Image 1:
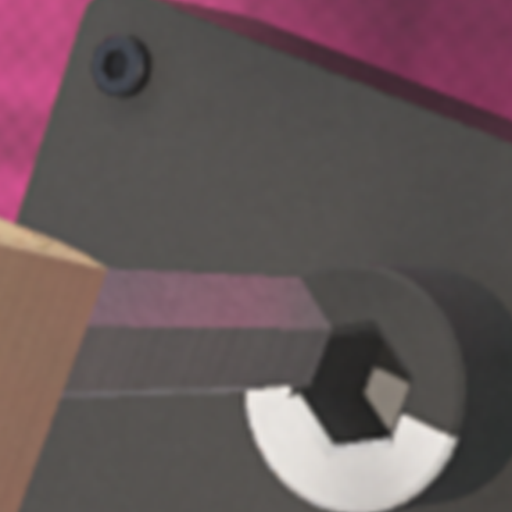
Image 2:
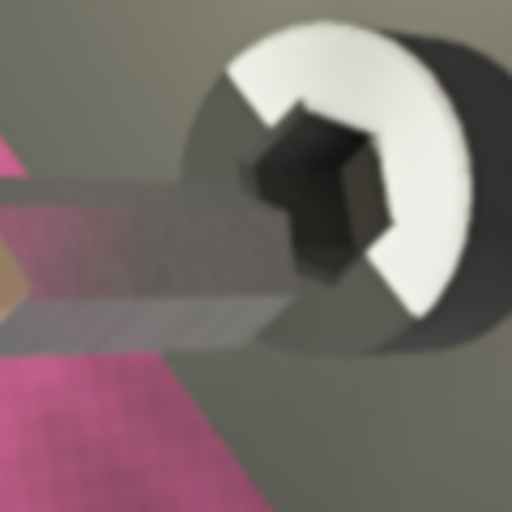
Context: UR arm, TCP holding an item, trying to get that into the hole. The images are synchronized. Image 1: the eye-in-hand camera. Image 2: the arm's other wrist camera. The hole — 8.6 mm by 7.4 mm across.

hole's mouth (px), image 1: [350, 388]
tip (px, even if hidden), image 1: [281, 334]
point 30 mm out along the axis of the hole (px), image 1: [76, 397]
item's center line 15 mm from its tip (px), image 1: [146, 333]
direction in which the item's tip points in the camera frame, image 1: [0.45, 0.00, 0.89]
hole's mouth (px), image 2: [316, 191]
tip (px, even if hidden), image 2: [236, 265]
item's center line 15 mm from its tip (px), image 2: [55, 266]
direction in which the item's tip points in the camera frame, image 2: [0.45, 0.00, 0.89]
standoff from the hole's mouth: 6.7 mm
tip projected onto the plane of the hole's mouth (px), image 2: [307, 264]
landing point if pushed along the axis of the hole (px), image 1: [335, 335]
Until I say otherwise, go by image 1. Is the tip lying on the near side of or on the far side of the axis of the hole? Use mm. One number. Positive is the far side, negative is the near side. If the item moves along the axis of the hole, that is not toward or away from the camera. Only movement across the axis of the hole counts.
1.1
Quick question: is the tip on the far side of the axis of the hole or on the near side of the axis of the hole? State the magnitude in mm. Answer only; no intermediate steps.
far side, 1.1 mm
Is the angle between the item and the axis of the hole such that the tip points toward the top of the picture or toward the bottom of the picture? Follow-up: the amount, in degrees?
0°
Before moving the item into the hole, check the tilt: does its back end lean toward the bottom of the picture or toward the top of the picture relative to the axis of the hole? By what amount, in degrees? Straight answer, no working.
0°
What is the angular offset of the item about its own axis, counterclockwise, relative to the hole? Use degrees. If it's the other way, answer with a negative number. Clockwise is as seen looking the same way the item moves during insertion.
-2
